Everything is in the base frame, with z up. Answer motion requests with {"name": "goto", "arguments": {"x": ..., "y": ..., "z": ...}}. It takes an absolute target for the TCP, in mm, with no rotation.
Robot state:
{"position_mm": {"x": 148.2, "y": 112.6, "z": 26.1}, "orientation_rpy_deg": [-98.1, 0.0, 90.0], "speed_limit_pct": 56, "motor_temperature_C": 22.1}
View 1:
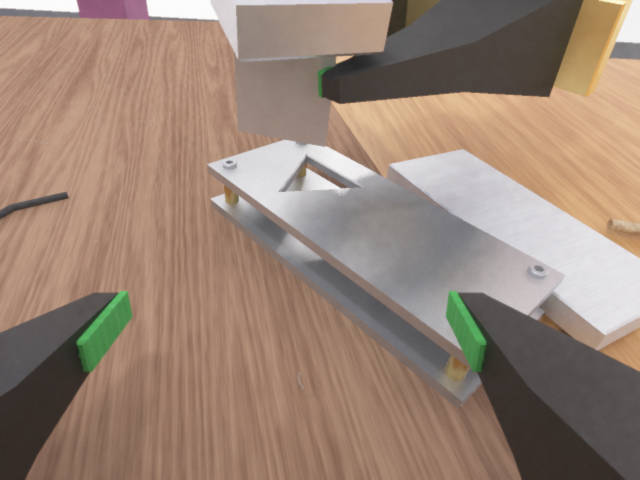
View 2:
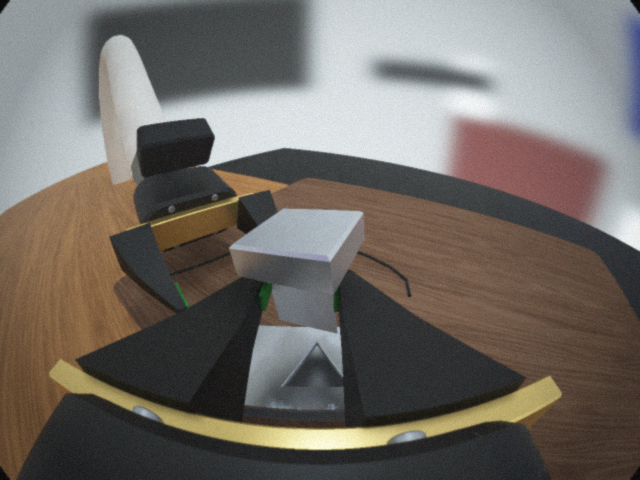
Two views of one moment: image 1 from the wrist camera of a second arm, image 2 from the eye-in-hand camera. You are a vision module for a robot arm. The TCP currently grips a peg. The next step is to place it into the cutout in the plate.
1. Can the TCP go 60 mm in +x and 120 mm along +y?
{"name": "goto", "arguments": {"x": 208.2, "y": 232.6, "z": 26.1}}
